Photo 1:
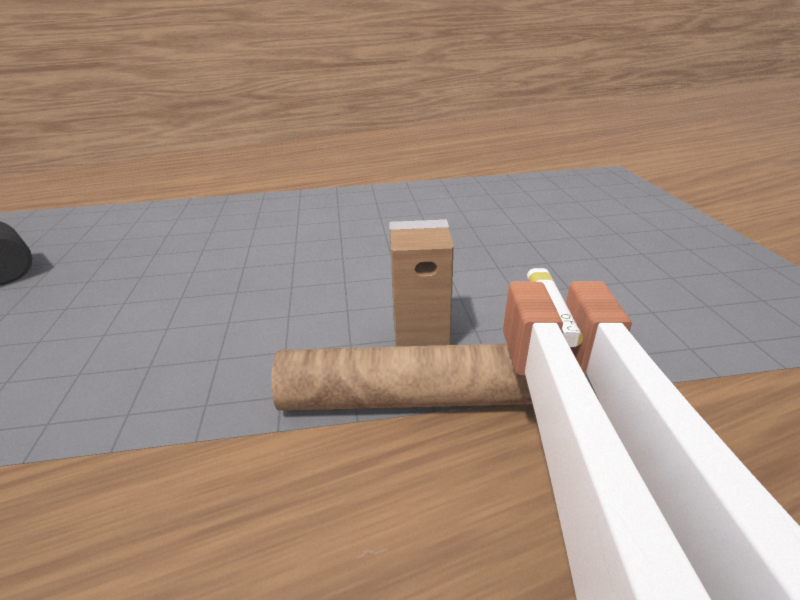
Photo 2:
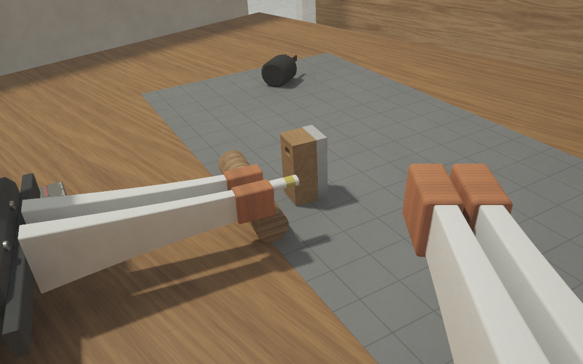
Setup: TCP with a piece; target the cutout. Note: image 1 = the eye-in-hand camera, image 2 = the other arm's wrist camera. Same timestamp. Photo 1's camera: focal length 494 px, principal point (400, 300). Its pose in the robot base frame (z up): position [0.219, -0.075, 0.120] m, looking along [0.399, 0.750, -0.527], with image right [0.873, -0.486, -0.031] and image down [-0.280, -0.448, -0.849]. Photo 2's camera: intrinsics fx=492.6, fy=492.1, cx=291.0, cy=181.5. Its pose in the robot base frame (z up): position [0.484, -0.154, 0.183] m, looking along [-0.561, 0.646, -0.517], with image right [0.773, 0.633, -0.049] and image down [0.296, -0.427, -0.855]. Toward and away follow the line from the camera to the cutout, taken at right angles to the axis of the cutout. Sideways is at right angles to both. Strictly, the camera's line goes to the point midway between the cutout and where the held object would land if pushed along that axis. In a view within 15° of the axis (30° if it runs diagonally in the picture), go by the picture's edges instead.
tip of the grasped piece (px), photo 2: (297, 179)
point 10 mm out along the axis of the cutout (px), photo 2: (272, 155)
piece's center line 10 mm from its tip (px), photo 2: (280, 183)
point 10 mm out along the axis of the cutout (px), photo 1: (428, 283)
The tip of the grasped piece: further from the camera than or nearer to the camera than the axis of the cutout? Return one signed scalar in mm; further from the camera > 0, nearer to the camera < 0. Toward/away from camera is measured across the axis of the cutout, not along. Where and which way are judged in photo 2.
-32.0
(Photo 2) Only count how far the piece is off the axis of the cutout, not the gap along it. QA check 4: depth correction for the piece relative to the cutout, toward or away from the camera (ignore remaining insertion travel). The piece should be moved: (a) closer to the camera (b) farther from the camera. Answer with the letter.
b
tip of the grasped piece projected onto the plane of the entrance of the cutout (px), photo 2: (312, 175)
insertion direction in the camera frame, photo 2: [0.92, -0.24, 0.32]
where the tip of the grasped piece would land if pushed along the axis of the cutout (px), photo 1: (530, 261)
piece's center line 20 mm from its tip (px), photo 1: (553, 307)
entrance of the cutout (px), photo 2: (287, 151)
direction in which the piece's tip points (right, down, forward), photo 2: [0.93, -0.23, 0.29]
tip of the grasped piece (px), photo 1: (537, 275)
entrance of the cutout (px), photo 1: (426, 269)
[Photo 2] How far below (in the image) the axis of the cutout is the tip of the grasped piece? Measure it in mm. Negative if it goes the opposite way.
18.0
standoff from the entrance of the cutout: 9.7 mm
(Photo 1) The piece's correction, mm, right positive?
-34.8 mm
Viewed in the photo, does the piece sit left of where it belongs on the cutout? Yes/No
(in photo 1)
No
